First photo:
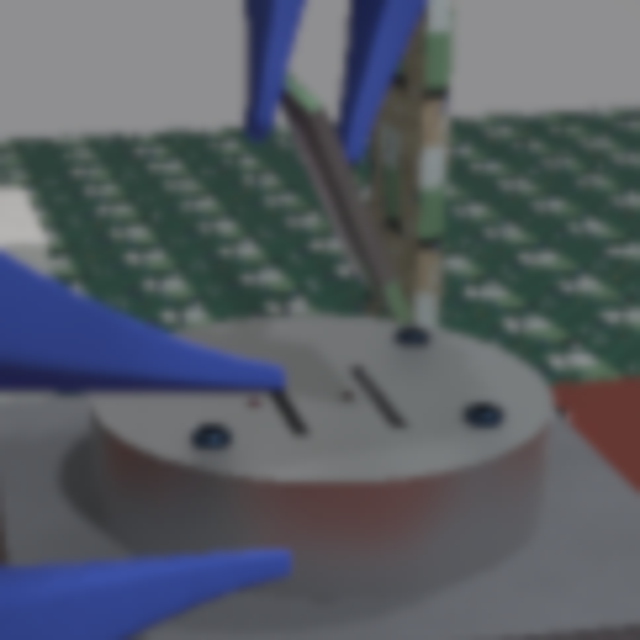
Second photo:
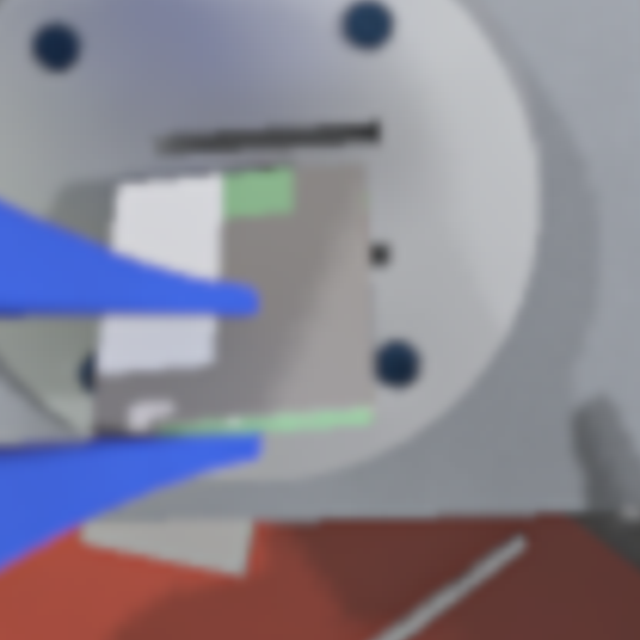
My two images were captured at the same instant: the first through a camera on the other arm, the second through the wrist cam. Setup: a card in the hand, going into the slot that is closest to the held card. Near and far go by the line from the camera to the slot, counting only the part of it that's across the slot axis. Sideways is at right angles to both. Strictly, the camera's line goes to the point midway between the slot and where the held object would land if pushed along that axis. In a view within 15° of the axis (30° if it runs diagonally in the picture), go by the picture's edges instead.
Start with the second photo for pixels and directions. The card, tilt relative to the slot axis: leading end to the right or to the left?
Left

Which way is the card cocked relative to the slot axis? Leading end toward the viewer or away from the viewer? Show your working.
Leading end at (242, 180)
30 mm back along its center line: (232, 409)
If it were straight, that would be at (185, 285)
The difference has a component of 99.7 px away from the viewer
At about 10.98 px/mm, that's 99.7 / 10.98 = 9.1 mm
Its tail end leans asin(9.1 / 30) = 18° that way, so its leading end points toward the viewer
Answer: Toward

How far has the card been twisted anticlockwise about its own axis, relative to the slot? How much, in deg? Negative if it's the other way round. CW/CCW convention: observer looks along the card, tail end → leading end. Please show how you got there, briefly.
Across its leading end, its midline runs from (121, 192) to (366, 168)
Matched to the slot, that would run from (121, 192) to (366, 169)
So it's rolled about 0°
Answer: 0
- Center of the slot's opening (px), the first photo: (375, 395)
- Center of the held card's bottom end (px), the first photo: (379, 290)
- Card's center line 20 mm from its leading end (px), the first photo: (326, 165)
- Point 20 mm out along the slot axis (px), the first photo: (380, 258)
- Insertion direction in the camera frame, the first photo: [0.00, 0.93, 0.37]
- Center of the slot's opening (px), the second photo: (265, 139)
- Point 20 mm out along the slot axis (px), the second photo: (235, 194)
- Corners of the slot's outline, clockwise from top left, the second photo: (151, 134), (379, 120), (381, 144), (154, 157)
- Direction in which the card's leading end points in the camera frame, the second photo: [0.04, -0.70, 0.71]
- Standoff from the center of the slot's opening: 15.4 mm
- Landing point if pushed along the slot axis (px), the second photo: (265, 139)
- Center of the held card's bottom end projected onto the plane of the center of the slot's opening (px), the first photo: (375, 395)

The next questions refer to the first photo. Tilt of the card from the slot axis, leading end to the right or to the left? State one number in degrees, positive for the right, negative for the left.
22
